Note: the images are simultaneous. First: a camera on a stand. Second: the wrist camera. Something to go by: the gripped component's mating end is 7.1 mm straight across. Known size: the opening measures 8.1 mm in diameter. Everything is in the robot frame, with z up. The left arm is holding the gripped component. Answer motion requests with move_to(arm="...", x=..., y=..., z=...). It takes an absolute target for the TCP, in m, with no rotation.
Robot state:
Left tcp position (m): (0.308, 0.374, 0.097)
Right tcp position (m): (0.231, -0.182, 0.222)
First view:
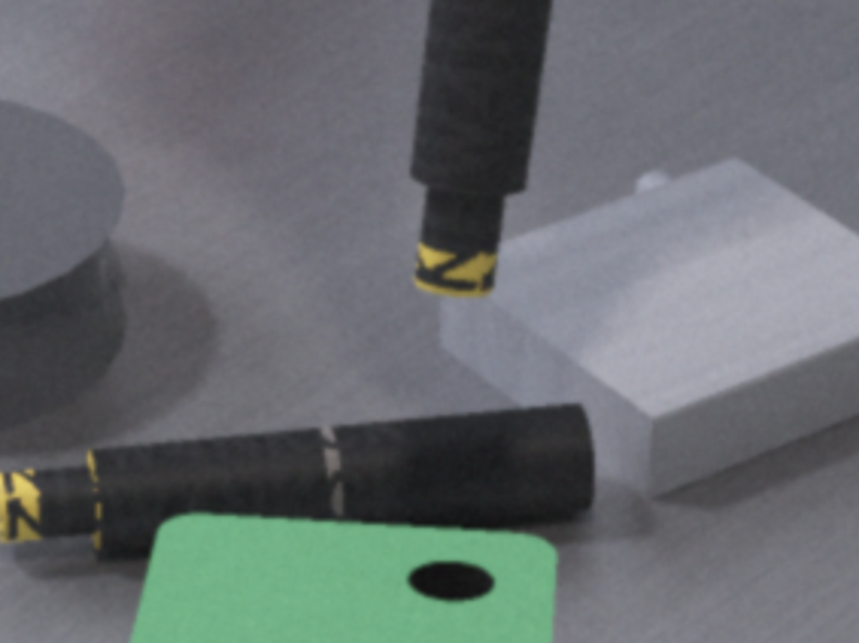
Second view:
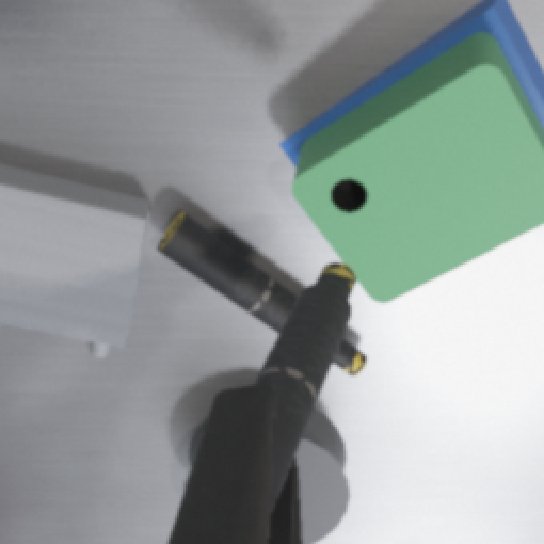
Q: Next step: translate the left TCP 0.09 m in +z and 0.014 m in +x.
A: move_to(arm="left", x=0.322, y=0.374, z=0.187)
